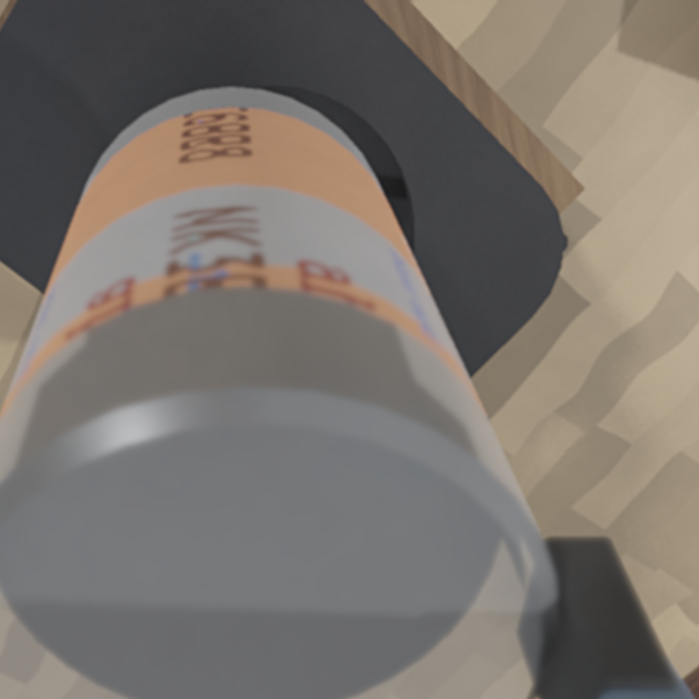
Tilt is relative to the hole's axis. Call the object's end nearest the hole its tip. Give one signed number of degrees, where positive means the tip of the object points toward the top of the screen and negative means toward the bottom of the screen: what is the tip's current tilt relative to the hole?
5
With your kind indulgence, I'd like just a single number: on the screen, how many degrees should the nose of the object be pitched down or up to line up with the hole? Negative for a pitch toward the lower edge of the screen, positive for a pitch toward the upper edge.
-5°
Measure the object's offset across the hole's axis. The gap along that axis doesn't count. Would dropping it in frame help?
Yes
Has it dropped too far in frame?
No
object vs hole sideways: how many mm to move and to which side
8 mm, right
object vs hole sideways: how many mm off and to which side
8 mm, left
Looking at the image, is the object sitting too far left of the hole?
Yes
